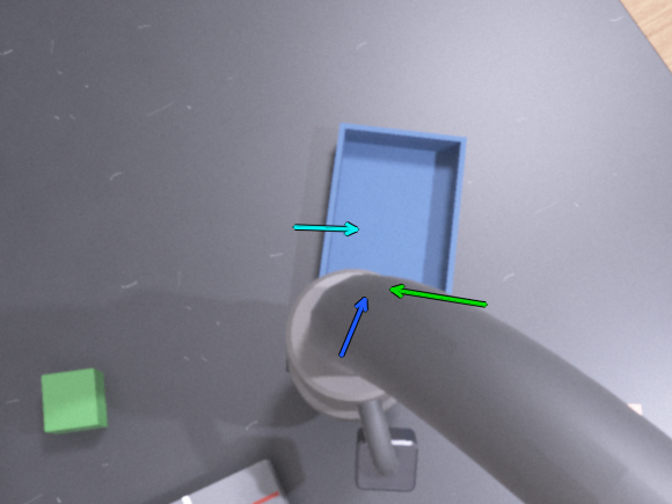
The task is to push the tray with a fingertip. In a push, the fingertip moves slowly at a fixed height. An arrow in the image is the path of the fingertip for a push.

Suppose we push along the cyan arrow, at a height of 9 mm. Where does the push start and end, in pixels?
From (295, 227) to (356, 229)

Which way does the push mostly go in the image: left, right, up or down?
right

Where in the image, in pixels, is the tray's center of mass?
(391, 232)

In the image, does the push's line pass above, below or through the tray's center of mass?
Through it

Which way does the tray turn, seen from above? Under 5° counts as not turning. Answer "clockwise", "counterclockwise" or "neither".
neither
